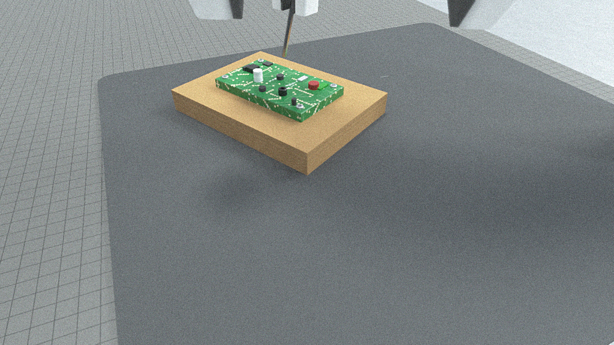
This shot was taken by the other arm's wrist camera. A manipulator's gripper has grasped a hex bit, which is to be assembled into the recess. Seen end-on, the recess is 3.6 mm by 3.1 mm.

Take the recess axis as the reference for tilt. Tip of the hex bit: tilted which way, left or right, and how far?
10° to the left
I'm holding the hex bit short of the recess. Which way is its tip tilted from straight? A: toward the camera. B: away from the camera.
B
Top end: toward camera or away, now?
toward
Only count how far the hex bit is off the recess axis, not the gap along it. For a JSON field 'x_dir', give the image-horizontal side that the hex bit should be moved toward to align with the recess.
left
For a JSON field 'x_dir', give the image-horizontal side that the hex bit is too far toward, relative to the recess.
right
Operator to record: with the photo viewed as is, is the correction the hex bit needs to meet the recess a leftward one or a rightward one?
Leftward
